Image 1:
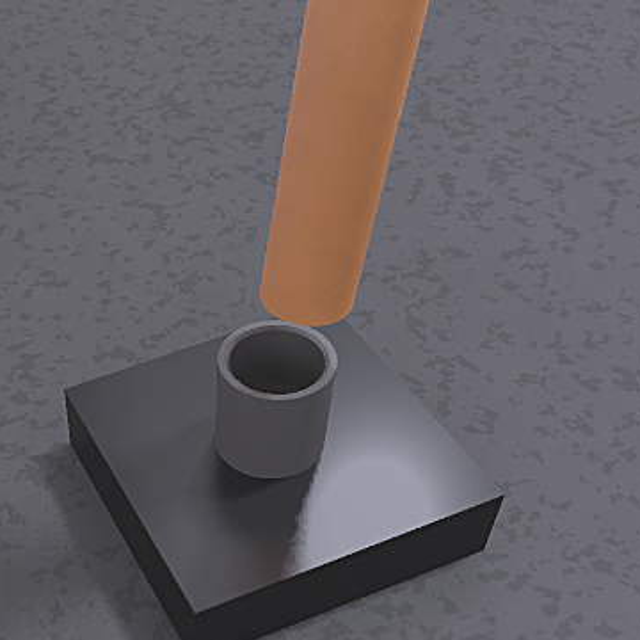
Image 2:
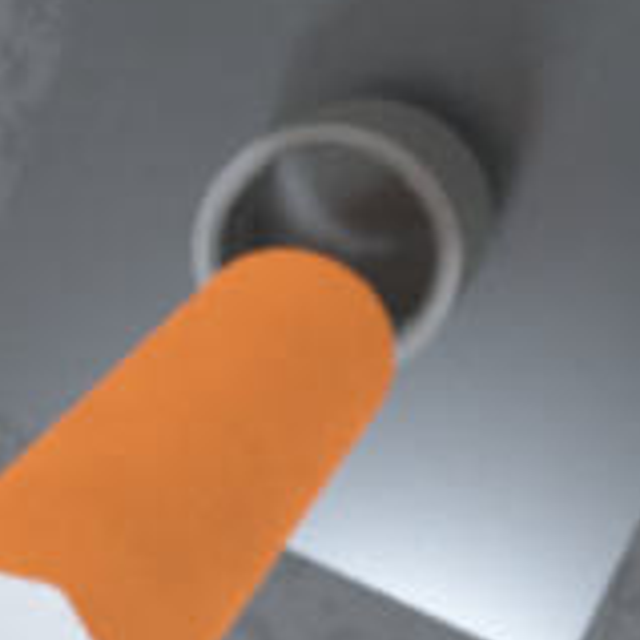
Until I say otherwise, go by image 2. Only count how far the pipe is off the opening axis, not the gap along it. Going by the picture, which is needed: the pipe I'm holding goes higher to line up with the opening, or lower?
higher
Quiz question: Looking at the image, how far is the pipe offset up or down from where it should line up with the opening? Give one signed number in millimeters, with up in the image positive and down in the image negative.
-6.5 mm
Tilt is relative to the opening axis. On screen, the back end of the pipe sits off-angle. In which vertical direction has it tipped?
Down
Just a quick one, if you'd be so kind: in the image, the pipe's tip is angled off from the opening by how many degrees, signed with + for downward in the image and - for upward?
-4°
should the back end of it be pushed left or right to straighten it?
right
